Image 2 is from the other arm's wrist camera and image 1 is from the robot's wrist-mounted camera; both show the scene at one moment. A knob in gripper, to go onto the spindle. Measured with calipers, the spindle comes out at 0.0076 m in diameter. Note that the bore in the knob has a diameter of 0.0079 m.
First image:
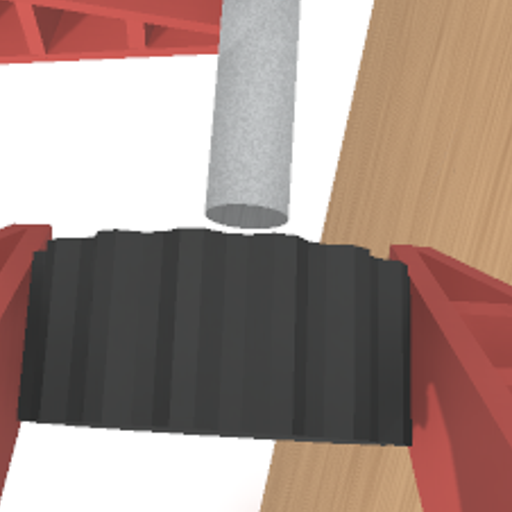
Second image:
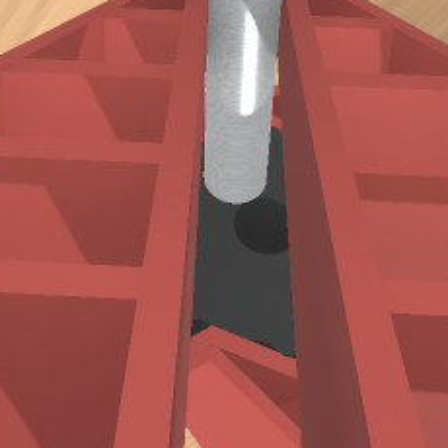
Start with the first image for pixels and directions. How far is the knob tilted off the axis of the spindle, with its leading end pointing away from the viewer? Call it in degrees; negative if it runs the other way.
-4

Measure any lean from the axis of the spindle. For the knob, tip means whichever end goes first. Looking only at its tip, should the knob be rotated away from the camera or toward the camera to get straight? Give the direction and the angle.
Away from the camera, 4°

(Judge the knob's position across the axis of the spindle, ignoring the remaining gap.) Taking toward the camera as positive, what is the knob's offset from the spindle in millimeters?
4 mm

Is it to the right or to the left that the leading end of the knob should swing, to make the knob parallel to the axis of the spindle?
right

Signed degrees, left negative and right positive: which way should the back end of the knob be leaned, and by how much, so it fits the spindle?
-2°

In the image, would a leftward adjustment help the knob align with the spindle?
No

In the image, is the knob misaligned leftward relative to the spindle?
Yes
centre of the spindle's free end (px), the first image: [246, 217]
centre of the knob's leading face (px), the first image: [219, 269]
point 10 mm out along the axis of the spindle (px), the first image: [238, 327]
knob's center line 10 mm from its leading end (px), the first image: [213, 390]
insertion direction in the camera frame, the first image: [0.10, -0.94, 0.33]
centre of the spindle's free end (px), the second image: [235, 177]
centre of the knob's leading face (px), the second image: [265, 225]
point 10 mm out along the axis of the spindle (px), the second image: [232, 229]
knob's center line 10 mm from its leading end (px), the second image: [256, 271]
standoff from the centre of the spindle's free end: 6 mm
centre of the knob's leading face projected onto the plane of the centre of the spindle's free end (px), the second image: [268, 193]
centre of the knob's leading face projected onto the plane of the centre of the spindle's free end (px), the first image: [224, 201]

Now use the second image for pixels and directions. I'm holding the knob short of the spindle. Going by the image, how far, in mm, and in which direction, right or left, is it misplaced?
4 mm, right
